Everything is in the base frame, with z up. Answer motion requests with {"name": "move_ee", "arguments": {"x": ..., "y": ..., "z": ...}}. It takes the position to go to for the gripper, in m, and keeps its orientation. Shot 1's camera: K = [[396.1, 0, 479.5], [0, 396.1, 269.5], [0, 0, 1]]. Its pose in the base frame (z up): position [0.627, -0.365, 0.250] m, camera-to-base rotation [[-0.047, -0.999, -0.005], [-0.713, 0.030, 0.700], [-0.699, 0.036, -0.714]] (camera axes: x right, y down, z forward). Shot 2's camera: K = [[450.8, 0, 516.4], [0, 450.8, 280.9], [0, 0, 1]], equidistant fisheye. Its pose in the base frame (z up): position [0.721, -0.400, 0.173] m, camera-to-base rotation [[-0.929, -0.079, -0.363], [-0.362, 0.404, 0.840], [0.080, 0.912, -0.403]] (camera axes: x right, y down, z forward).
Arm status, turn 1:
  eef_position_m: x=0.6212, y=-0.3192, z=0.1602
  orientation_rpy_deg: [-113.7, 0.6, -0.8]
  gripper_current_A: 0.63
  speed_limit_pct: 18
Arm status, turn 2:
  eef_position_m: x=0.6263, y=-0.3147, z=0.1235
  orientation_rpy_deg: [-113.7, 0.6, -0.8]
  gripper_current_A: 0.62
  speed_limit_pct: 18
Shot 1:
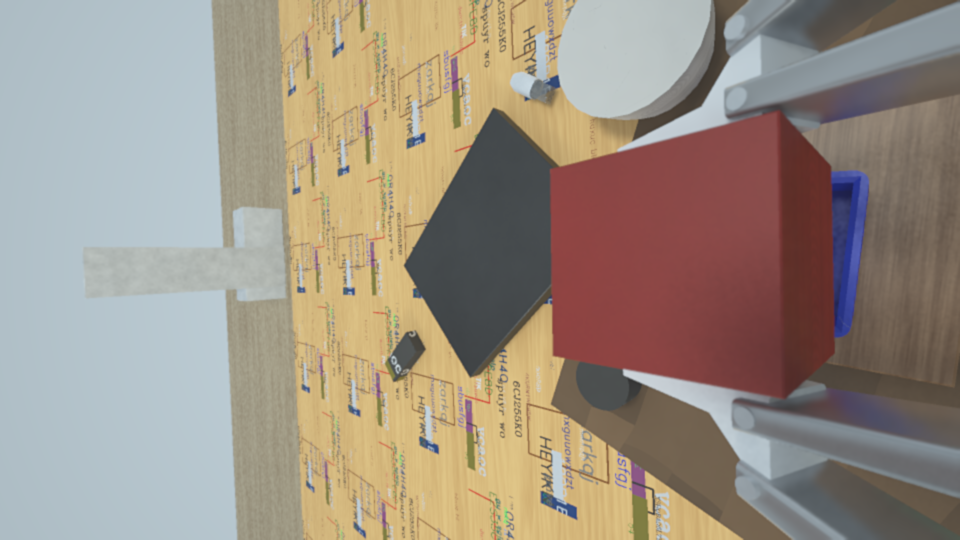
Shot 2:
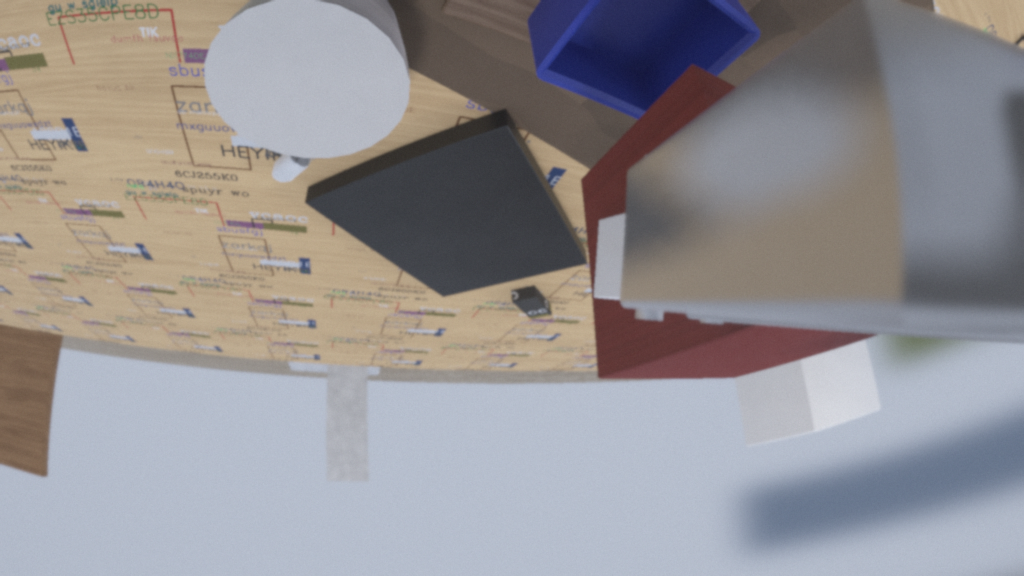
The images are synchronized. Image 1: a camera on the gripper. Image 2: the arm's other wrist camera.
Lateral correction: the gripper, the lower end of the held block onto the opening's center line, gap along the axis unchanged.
{"name": "move_ee", "arguments": {"x": 0.6299, "y": -0.3152, "z": 0.1235}}

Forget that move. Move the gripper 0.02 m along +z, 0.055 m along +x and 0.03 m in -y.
{"name": "move_ee", "arguments": {"x": 0.6813, "y": -0.3447, "z": 0.1435}}

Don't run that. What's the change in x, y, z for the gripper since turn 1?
x=0.0051, y=0.0045, z=-0.0367
